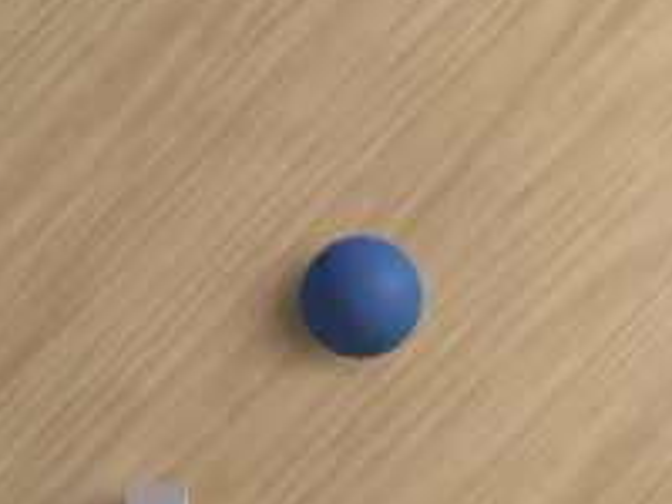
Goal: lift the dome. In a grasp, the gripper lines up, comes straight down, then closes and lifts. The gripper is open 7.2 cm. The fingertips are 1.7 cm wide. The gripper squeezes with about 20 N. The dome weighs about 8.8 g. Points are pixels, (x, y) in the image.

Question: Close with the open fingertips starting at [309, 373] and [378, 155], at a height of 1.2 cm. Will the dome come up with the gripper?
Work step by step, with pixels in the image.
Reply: Way in: clear.
The fingers overlap it by 0.7 cm from their tips.
They meet a corner or a slope.
That's too steep for friction to hold.
Answer: No
